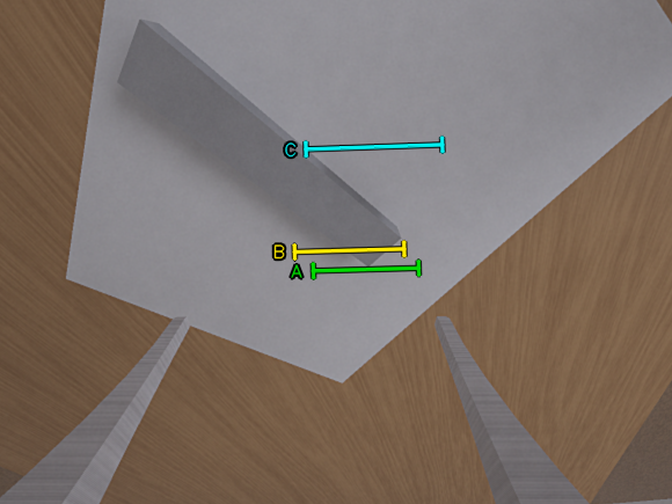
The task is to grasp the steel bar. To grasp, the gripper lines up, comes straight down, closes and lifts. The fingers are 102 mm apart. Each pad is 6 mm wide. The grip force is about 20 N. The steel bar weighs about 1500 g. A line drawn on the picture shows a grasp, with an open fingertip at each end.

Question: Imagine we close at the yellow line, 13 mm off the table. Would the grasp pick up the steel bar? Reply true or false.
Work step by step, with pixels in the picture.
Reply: Open fingertips: [294, 252] and [404, 248]
Way in: clear.
The fingers overlap it by 9 mm from their tips.
They meet a corner or a slope.
That's too steep for friction to hold.
Answer: false
